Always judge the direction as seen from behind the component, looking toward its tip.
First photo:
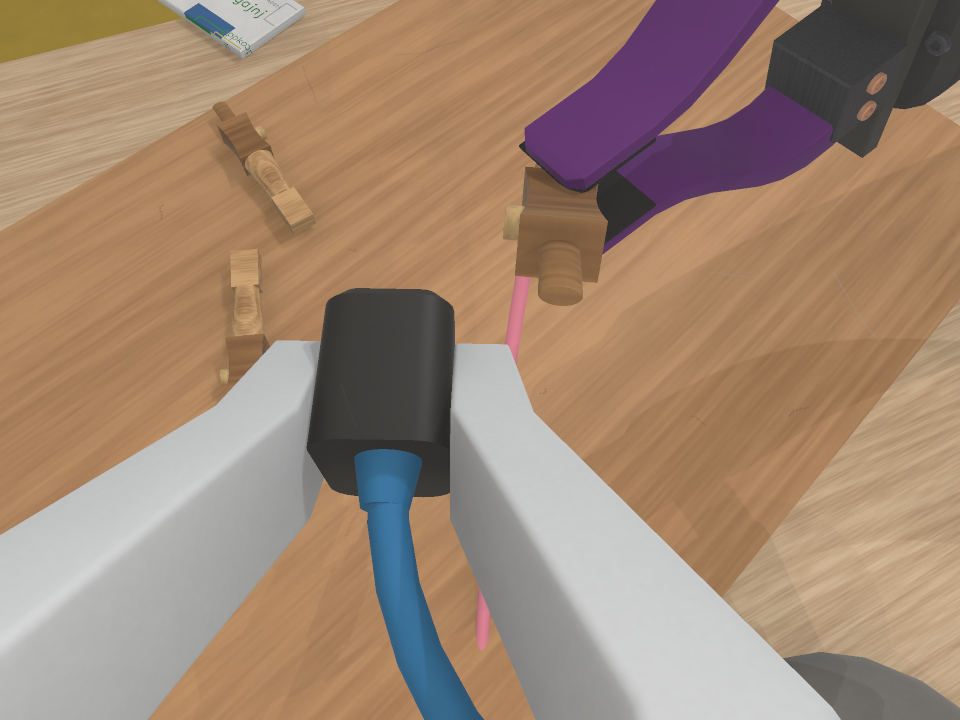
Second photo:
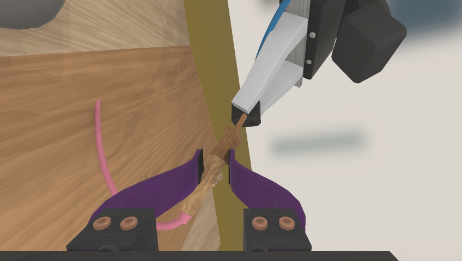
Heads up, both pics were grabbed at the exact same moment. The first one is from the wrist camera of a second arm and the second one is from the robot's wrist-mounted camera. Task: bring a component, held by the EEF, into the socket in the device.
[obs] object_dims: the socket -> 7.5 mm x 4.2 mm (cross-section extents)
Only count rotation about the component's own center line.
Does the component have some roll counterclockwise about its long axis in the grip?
Yes
